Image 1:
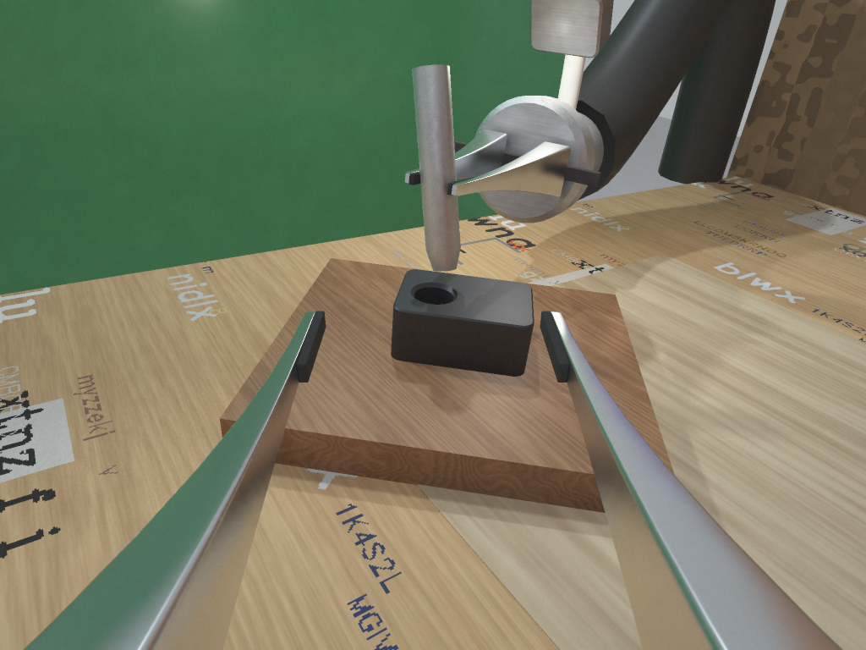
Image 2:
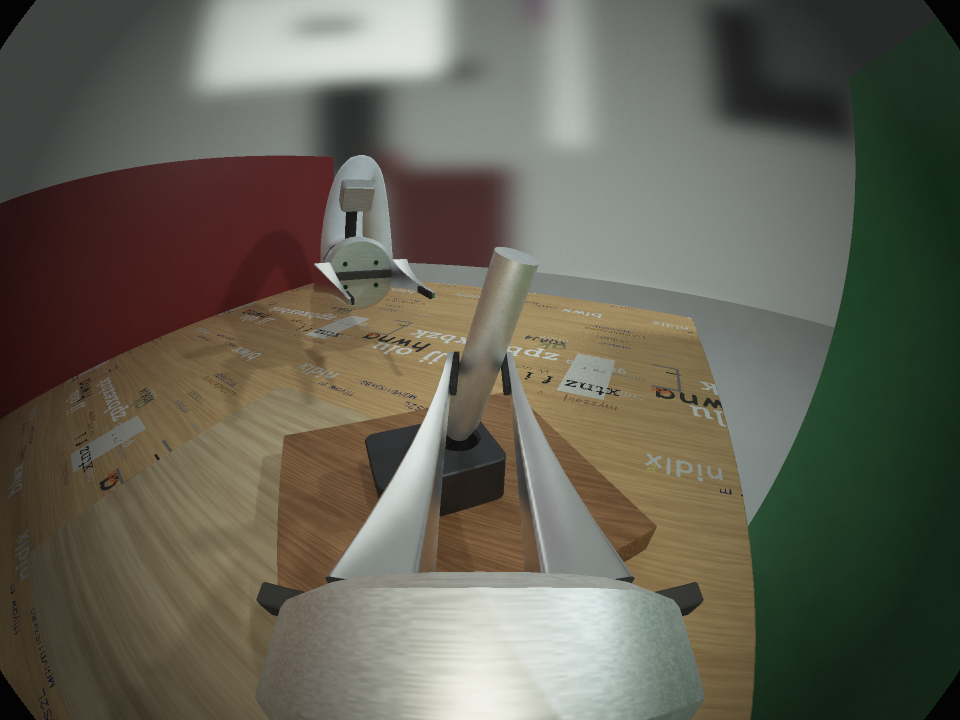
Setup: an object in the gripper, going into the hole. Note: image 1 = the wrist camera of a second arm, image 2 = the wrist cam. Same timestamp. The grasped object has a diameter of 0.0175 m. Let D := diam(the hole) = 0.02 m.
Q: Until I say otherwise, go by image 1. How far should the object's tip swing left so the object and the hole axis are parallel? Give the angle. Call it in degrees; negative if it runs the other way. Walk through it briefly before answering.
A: Tip at (444, 269)
50 mm back along its center line: (437, 166)
If it were straight, that would be at (454, 170)
The difference has a component of 17.6 px left
At about 2.12 px/mm, that's 17.6 / 2.12 = 8.3 mm
Its rear end leans asin(8.3 / 50) = 10° that way, so its tip points right
So: 10

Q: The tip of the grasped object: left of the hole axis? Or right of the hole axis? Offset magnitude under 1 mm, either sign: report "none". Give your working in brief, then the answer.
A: Tip at (444, 269), hole at (434, 293)
Gap along the axis ≈ 10.0 mm
Pushed straight in, it lands at (442, 286)
Its miss has a component of 8.1 px right
Scale that way ≈ 1.97 px/mm
Offset = 8.1 / 1.97 = 4.1 mm
So: right

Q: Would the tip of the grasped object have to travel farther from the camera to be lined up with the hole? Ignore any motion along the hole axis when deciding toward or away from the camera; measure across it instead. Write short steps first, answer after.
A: Image 1: tip at (444, 269), hole at (434, 293)
Image 2: tip at (457, 432), hole at (459, 437)
Let g be the gap along the axis, d the offset away from image 1's camera, and s the offset to the right in image 1
s ≈ 4.1 mm
In image 1 it looks 12.4 mm out along the axis: 0.89 g + 0.46 d = 12.4
In image 2 it looks 2.8 mm out along the axis: 0.8 g - 0.55 d - 0.23 s = 2.8
Solving: g = 10.0 mm, d = 7.7 mm
So: no

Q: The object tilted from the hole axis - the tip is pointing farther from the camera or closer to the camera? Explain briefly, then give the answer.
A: If it were straight, the object would be seen about 65° from end-on
It's seen about 81° from end-on
Its rear end leans 81 - 65 = 16° farther from the camera, so its tip points closer to the camera
So: closer

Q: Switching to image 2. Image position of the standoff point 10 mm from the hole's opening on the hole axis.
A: (458, 422)

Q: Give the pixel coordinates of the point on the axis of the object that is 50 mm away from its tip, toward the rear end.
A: (484, 351)

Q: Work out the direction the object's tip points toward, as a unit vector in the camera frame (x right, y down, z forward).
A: [-0.27, 0.80, 0.53]

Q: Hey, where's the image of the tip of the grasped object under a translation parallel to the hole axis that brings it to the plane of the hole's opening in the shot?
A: (458, 447)
